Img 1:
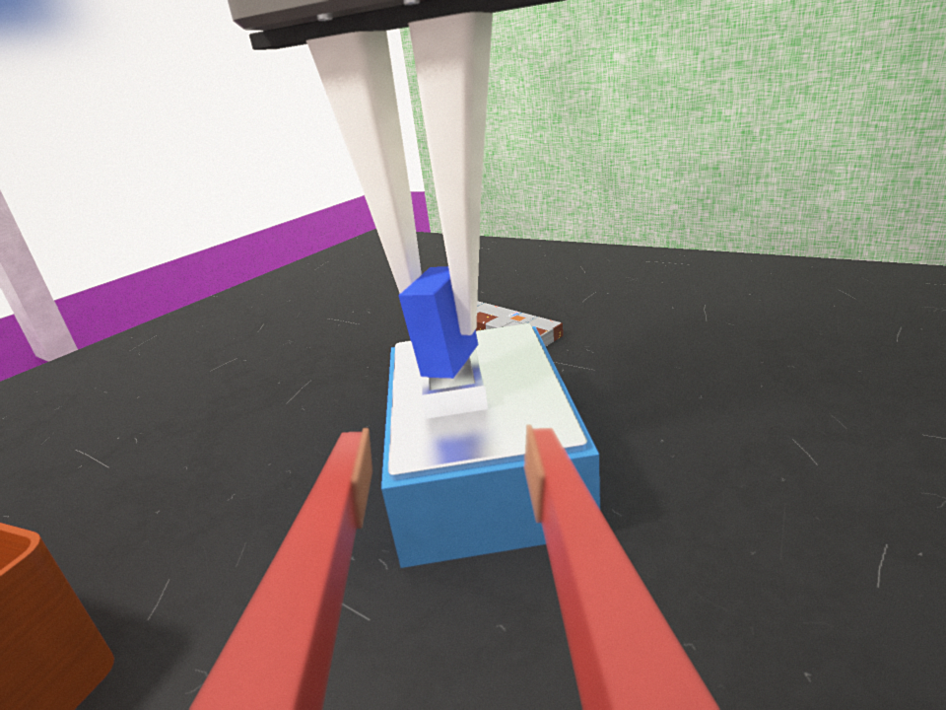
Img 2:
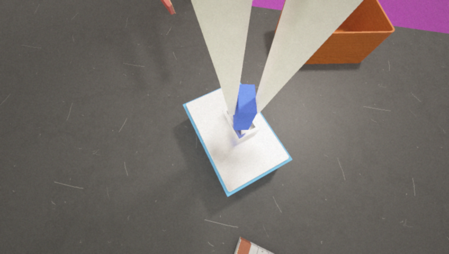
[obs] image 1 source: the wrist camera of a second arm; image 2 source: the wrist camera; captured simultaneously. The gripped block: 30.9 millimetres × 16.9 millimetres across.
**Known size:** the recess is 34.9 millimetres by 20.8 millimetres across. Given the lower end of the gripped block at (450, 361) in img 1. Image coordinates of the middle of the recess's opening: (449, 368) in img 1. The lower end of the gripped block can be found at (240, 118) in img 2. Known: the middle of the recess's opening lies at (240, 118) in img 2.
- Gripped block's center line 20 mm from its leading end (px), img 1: (441, 323)
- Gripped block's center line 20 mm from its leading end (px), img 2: (243, 109)
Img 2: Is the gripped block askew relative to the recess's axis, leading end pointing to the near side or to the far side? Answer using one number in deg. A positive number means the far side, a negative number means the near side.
-3
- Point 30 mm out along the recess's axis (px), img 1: (440, 310)
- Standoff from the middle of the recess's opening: 3.9 mm
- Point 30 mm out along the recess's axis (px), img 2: (243, 106)
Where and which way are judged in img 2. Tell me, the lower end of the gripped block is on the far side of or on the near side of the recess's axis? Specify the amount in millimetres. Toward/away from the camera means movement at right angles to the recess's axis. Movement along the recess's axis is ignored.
Near side, 0.7 mm
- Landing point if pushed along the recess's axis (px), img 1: (451, 368)
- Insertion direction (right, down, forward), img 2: [0.00, 0.36, 0.93]
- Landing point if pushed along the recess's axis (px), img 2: (239, 119)
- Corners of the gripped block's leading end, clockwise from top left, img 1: (448, 345), (477, 346), (453, 378), (422, 377)
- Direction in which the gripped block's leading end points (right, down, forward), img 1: [0.19, 0.87, 0.46]
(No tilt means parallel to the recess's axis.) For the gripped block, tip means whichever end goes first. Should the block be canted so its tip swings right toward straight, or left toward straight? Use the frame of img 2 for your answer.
Right
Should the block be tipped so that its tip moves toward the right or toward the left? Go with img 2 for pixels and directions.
Its tip should move toward the right.
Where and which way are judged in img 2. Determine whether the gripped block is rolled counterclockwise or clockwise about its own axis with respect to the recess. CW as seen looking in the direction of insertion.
Clockwise
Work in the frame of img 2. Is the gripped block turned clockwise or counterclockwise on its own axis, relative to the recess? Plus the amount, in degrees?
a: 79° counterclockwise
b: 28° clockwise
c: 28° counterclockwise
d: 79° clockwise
b
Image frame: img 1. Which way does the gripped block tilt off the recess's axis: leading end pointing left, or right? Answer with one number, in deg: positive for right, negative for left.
+4
